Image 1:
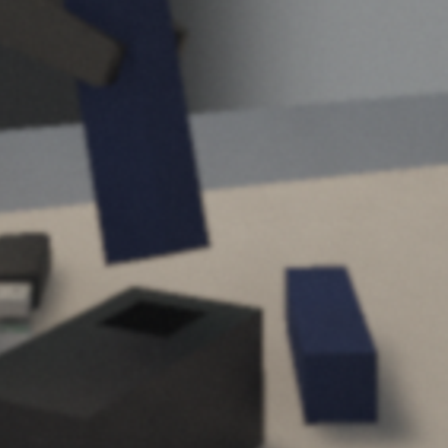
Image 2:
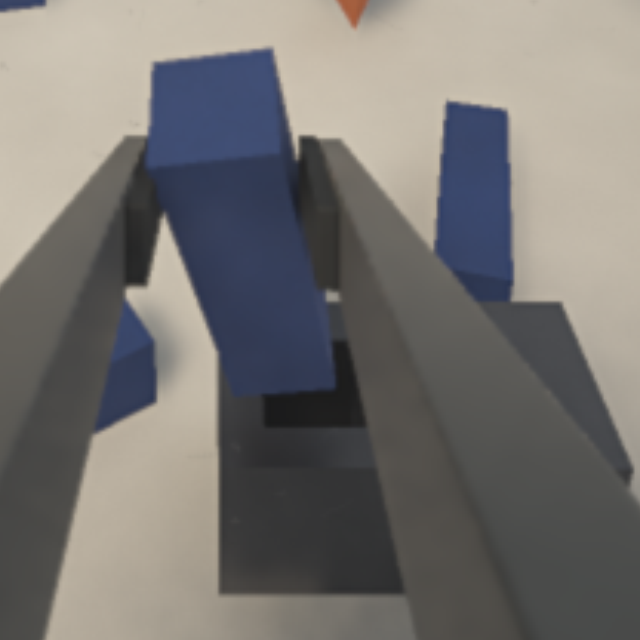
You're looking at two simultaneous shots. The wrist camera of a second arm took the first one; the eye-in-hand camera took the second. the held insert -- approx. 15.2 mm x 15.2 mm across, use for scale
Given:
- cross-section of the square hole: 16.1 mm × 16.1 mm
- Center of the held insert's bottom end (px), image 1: (158, 257)
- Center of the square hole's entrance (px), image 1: (152, 318)
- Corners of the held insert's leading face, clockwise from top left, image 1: (105, 266), (168, 254), (211, 247), (150, 259)
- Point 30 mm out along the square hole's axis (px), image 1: (149, 165)
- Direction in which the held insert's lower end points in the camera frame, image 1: [0.18, 0.96, -0.20]
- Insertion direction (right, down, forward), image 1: [0.01, 0.99, 0.11]
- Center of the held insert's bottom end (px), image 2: (281, 340)
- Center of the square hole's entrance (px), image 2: (312, 381)
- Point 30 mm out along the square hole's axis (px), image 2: (318, 230)
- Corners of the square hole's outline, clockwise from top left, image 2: (258, 339), (356, 339), (371, 427), (264, 427)
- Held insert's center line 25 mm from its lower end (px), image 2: (255, 253)
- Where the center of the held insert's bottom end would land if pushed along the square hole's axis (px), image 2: (279, 390)
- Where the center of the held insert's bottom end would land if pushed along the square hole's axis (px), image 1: (159, 308)

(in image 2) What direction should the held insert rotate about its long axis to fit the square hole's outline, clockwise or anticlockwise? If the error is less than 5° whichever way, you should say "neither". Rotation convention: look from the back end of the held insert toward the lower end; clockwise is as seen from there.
neither

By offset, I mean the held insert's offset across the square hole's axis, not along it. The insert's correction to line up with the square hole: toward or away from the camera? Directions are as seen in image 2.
Away

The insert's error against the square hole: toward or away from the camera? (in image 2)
Toward

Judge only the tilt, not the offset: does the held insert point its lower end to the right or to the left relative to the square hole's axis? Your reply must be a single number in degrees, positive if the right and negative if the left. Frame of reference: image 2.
8.3

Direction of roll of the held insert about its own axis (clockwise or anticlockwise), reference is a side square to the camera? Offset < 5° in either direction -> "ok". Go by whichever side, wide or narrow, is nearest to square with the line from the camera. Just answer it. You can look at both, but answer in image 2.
Clockwise

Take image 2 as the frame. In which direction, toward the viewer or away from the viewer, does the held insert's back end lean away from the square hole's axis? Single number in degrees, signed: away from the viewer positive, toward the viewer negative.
-18.0

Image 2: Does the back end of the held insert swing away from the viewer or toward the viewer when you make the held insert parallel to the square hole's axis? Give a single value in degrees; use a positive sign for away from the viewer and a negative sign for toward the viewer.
18.0
